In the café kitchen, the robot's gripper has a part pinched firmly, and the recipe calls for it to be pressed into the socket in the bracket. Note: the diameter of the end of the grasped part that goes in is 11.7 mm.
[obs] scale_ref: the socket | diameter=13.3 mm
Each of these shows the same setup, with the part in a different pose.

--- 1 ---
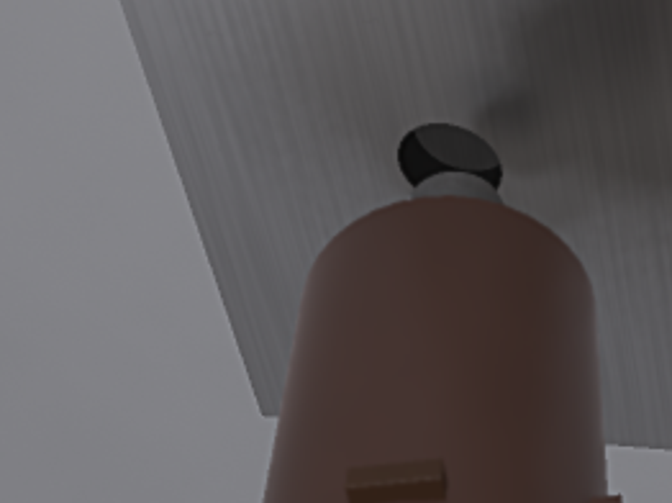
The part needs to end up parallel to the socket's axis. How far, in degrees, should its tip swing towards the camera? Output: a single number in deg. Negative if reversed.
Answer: 12.3
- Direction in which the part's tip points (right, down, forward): [0.00, -0.47, 0.88]

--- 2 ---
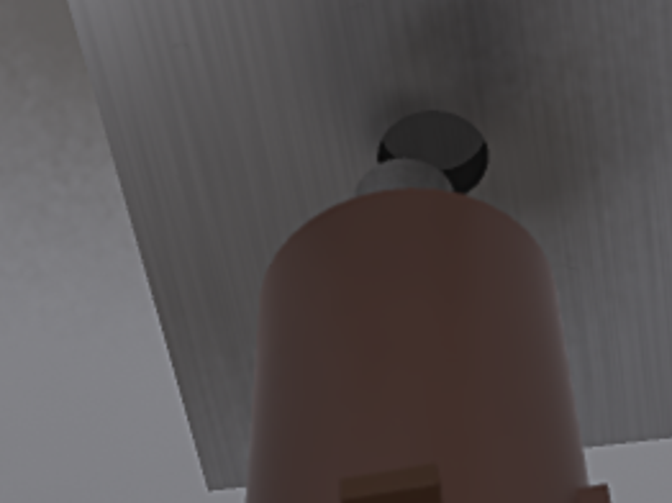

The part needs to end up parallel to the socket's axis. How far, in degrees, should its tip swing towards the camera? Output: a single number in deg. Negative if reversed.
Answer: -0.2
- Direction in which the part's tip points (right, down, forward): [-0.09, -0.50, 0.86]

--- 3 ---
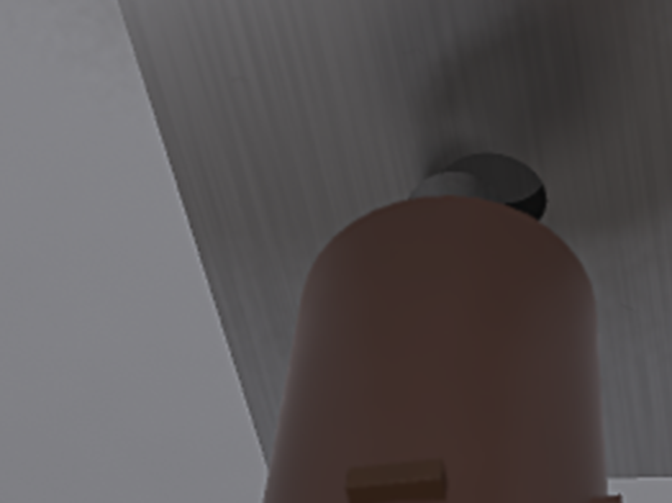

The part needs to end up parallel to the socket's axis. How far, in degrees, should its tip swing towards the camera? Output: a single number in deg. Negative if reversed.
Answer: 6.4
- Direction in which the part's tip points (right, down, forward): [0.00, -0.47, 0.88]
